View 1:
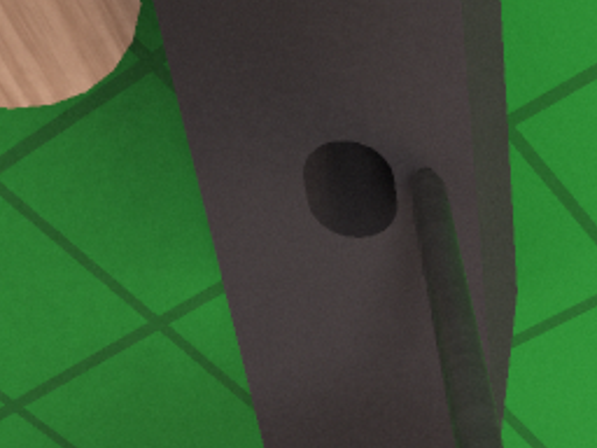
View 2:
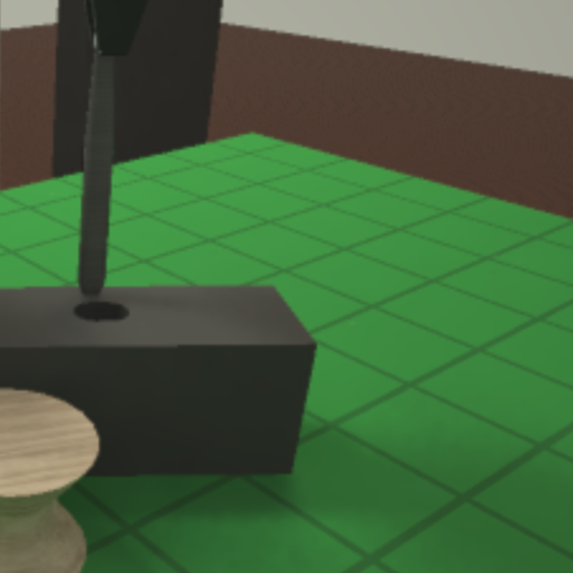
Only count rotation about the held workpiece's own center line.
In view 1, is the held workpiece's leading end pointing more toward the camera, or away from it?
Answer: Away
